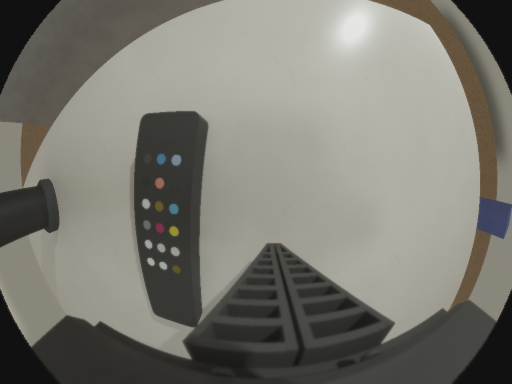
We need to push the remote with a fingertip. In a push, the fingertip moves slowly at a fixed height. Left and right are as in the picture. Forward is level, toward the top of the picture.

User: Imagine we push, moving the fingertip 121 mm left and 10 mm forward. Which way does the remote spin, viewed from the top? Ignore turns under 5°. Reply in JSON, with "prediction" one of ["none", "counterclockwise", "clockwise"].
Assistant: {"prediction": "counterclockwise"}

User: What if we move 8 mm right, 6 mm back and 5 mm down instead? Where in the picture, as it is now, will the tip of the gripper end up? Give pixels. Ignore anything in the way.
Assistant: (283, 252)
